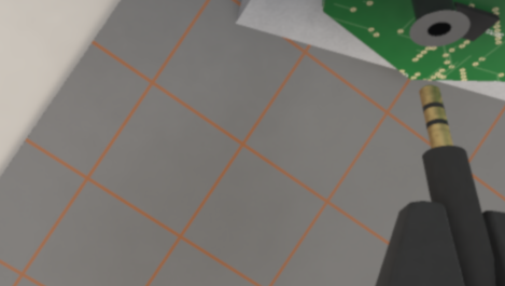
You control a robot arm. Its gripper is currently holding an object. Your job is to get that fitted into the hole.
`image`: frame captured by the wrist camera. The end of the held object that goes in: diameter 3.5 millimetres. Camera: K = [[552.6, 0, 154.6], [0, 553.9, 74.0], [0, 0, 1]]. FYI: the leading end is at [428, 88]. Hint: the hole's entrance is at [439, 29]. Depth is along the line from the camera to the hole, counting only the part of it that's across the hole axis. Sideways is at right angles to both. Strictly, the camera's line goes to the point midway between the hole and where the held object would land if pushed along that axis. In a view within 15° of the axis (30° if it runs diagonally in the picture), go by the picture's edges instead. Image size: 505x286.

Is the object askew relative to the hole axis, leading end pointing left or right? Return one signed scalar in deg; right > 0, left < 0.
0

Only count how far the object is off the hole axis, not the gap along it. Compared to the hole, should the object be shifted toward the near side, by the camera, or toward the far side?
Toward the near side, 6.8 mm.

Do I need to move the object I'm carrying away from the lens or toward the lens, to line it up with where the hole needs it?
I need to move it toward the lens.
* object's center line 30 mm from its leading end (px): [465, 247]
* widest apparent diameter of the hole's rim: 25 px
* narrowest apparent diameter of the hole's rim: 14 px

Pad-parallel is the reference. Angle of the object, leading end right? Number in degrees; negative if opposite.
0
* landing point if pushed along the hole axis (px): [421, 55]
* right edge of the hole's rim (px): [451, 26]
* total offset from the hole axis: 7.9 mm
